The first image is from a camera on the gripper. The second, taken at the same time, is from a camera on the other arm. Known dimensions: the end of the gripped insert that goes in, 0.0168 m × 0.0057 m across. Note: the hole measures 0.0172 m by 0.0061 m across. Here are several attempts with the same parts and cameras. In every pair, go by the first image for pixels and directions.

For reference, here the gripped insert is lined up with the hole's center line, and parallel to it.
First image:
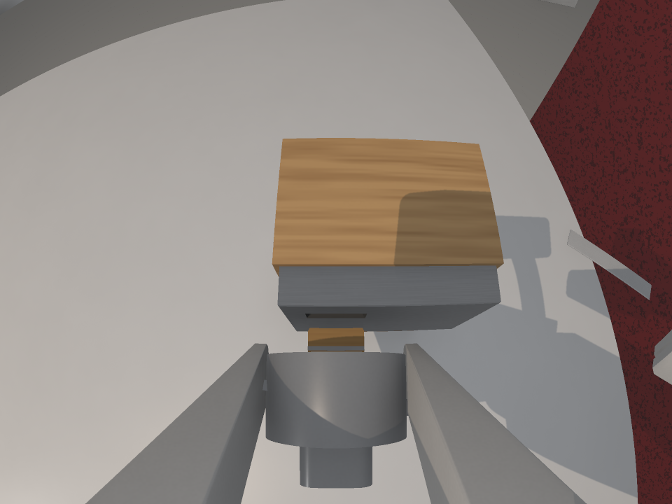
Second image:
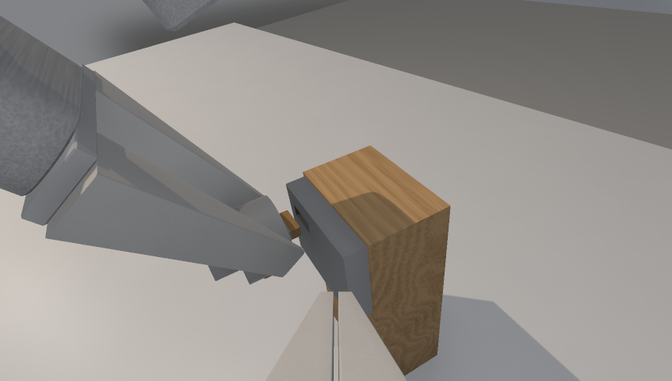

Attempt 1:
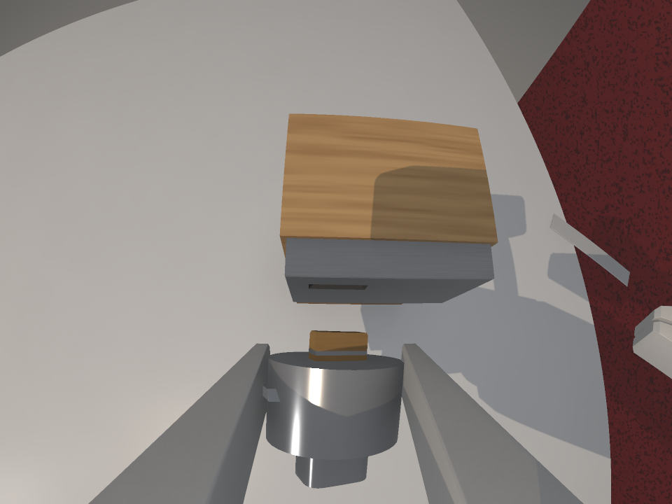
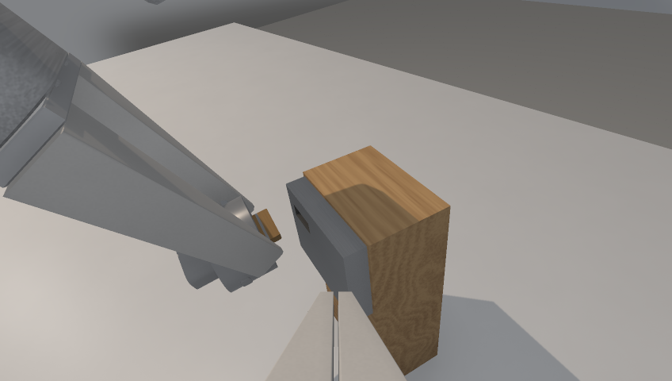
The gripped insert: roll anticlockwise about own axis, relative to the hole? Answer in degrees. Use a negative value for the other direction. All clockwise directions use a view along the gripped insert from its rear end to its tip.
-22
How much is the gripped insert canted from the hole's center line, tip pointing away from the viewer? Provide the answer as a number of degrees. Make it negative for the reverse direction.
-8
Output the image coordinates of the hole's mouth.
[337, 287]
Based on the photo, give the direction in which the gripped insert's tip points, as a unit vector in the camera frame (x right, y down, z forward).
[0.06, -0.99, 0.16]

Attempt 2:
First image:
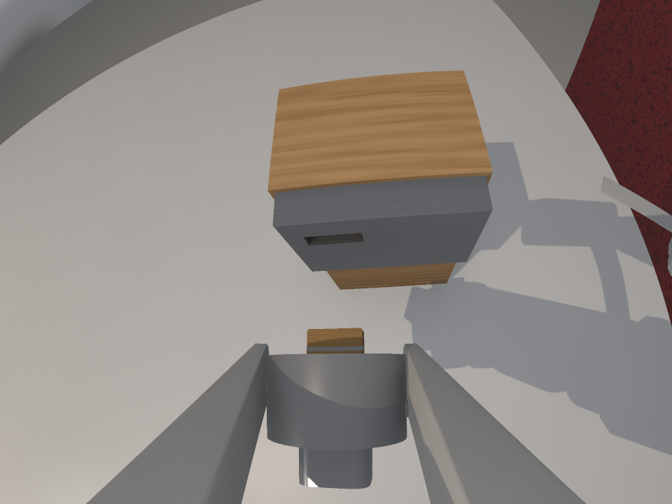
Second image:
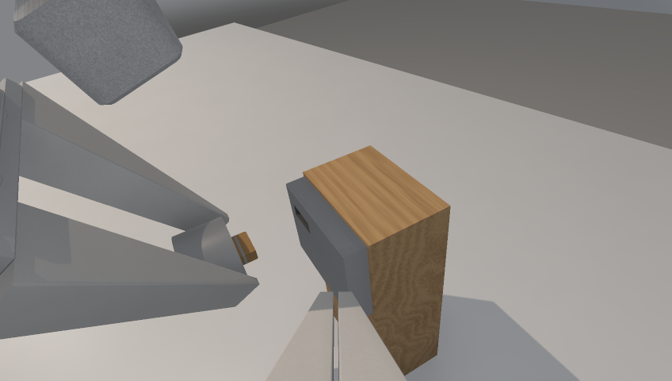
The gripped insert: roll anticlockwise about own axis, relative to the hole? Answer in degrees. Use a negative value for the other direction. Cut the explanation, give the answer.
0
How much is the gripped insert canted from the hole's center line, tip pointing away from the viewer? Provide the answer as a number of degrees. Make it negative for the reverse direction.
0
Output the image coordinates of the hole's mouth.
[334, 239]
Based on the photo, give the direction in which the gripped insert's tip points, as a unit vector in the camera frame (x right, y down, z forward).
[0.00, -0.94, 0.34]

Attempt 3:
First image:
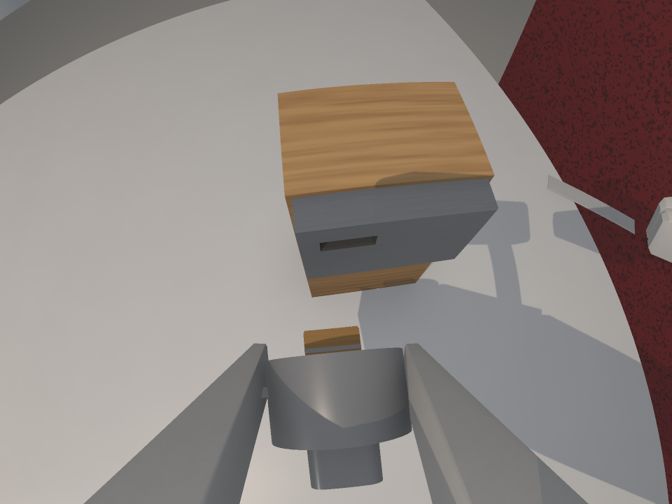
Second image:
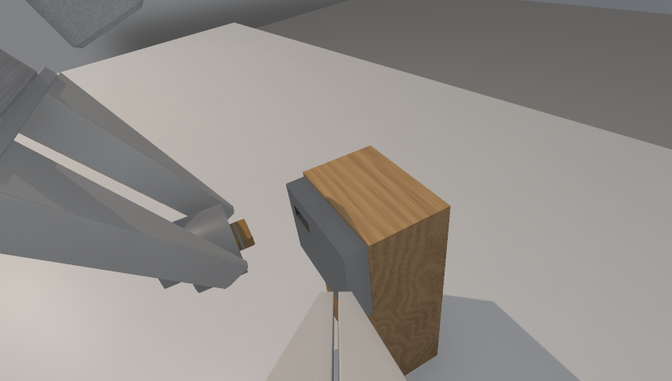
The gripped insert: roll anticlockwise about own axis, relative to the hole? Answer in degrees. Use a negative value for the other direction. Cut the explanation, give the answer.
0
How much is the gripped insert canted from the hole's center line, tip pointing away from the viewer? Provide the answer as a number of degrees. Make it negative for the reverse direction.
0
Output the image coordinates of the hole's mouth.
[348, 243]
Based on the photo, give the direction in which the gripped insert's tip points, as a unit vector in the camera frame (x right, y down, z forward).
[-0.10, -0.93, 0.35]

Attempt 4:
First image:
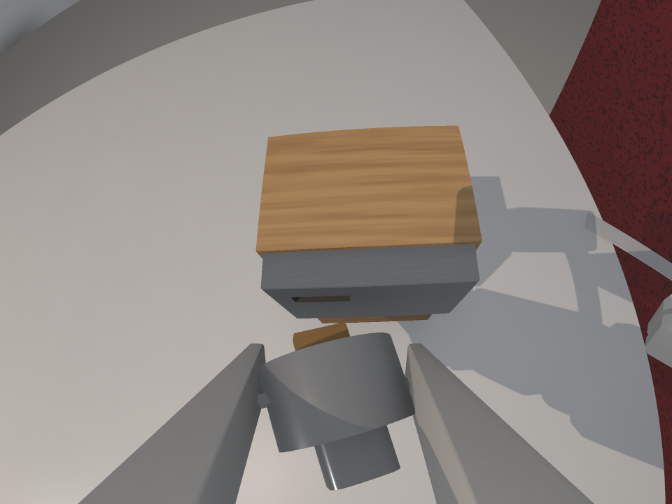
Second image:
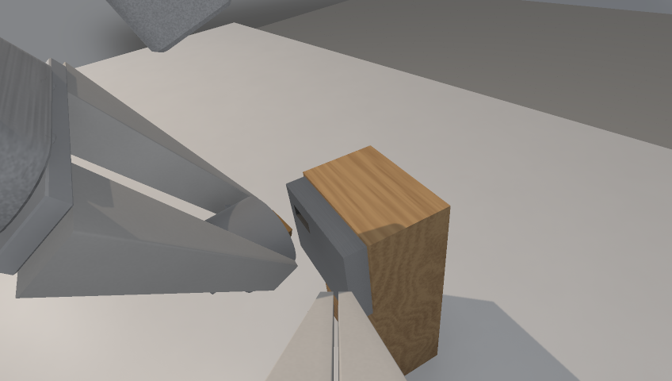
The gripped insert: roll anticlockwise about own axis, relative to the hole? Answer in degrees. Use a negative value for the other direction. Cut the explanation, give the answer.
-17
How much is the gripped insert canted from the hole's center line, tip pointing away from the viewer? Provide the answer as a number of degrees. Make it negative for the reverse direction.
7
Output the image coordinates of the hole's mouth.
[321, 299]
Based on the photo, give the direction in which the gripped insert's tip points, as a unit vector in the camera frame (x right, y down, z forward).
[-0.28, -0.85, 0.45]
